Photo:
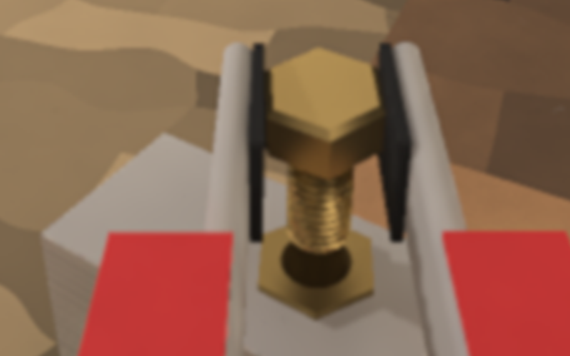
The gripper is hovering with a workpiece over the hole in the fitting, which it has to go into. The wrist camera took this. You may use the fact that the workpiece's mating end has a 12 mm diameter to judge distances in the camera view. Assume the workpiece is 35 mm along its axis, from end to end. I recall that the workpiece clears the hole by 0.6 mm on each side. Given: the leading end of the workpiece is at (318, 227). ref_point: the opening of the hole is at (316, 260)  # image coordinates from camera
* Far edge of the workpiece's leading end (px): (319, 202)
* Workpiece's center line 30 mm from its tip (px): (323, 109)
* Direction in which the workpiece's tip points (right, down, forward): [0.00, 0.82, 0.57]
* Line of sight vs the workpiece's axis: 37.9°
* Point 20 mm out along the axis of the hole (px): (319, 174)

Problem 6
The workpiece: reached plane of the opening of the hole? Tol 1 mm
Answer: No
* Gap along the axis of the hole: 0.0046 m
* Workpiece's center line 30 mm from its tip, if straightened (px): (323, 92)
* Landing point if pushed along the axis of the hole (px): (317, 245)

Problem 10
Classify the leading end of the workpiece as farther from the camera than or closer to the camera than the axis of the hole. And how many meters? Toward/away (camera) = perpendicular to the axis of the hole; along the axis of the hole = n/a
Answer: Farther, 0.0035 m

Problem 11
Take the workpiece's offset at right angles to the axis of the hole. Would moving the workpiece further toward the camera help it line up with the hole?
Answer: Yes

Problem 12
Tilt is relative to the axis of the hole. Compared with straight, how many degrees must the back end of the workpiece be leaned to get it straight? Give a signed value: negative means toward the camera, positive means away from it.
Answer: +8.2°

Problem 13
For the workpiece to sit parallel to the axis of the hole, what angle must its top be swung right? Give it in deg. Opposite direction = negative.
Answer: -0.1

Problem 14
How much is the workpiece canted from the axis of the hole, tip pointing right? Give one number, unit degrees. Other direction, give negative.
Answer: -0.1
